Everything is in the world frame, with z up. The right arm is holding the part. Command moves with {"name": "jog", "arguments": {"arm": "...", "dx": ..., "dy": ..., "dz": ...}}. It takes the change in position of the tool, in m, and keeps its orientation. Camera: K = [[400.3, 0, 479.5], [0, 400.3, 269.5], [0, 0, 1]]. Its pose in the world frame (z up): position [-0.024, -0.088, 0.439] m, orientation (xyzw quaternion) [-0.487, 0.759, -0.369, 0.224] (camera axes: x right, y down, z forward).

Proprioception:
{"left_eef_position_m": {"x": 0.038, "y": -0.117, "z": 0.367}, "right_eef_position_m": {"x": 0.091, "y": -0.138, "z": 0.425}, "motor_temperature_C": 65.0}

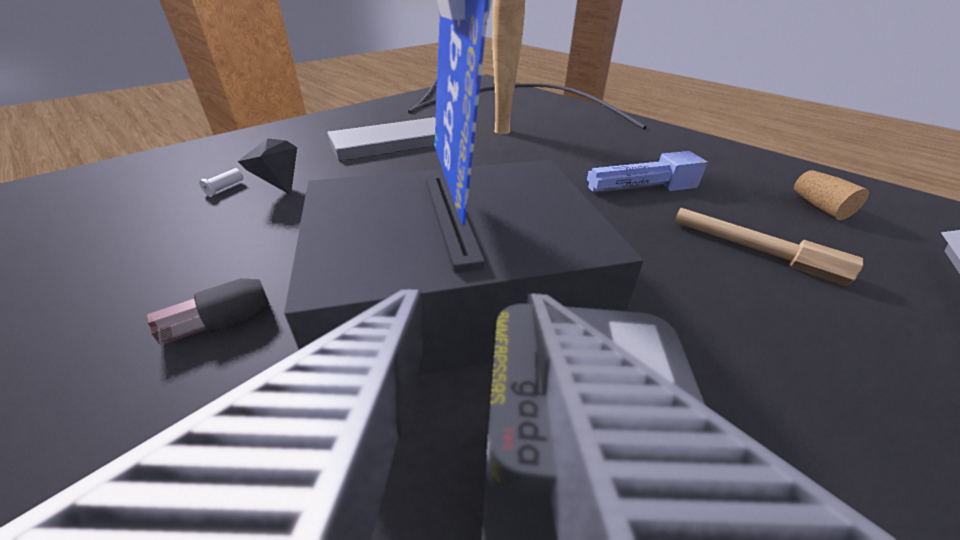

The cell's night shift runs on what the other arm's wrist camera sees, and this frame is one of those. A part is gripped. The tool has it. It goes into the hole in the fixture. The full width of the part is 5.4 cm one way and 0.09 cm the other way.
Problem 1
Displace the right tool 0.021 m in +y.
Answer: {"name": "jog", "arguments": {"arm": "right", "dx": 0.000, "dy": 0.021, "dz": 0.000}}

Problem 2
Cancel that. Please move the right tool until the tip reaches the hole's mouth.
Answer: {"name": "jog", "arguments": {"arm": "right", "dx": -0.002, "dy": 0.000, "dz": -0.011}}
